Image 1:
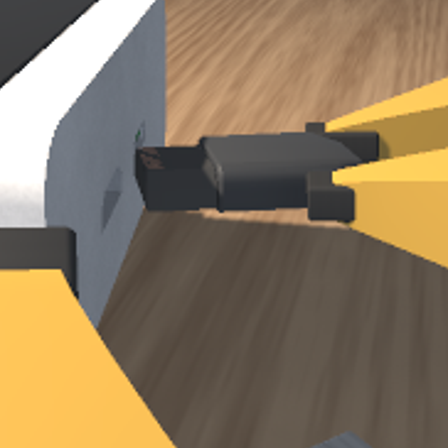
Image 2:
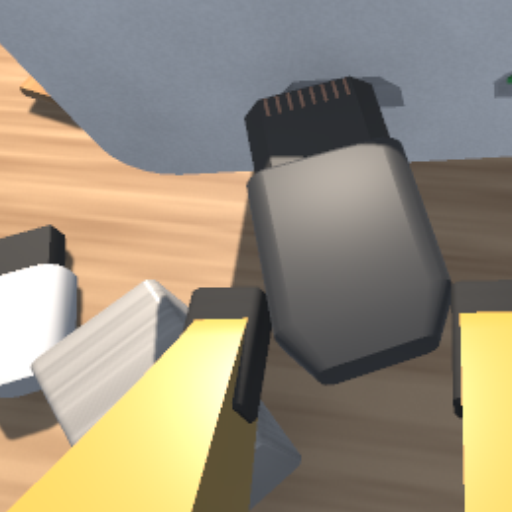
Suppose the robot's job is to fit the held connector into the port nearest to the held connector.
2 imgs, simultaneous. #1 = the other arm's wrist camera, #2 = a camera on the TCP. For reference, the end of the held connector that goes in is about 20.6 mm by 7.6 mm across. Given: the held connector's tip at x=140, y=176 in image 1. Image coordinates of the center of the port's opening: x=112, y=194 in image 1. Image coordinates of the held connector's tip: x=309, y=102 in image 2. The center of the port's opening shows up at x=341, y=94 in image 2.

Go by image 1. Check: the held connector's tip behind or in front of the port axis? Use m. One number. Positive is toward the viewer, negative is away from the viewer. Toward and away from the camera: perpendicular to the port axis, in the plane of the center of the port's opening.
+0.0055
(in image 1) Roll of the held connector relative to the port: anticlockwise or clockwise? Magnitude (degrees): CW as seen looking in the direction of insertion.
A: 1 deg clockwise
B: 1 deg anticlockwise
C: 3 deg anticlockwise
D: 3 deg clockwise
D
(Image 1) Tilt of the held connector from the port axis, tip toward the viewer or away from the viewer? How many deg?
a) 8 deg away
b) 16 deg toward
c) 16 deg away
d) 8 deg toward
b
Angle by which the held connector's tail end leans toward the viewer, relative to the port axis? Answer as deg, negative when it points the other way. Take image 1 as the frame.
-16
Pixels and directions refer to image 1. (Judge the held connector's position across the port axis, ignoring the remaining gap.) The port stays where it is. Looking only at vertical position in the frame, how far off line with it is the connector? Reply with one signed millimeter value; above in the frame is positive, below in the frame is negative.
+4.3 mm
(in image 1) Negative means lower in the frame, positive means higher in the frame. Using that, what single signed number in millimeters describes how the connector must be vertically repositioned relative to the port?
-4.3 mm
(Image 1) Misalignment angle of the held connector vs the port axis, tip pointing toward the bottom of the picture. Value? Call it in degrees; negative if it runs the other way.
+7
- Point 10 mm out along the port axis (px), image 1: x=158, y=197
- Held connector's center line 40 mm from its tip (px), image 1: x=330, y=167
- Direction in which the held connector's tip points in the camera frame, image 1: [-1.00, 0.05, -0.02]
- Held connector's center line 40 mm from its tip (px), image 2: x=371, y=331
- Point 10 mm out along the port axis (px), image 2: x=336, y=141
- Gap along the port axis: 0.0067 m
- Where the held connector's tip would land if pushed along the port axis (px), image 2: x=313, y=71
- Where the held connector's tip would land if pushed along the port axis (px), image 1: x=108, y=174
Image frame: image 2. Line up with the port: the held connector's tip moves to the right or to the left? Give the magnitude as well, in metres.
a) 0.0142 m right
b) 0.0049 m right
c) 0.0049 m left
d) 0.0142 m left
b
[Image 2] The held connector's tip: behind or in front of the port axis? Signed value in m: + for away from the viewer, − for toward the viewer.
-0.0049
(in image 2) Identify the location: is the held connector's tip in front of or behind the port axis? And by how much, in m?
In front, 0.0049 m
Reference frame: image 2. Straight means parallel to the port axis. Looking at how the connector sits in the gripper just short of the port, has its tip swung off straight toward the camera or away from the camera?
Its tip has swung 5° away from the camera.
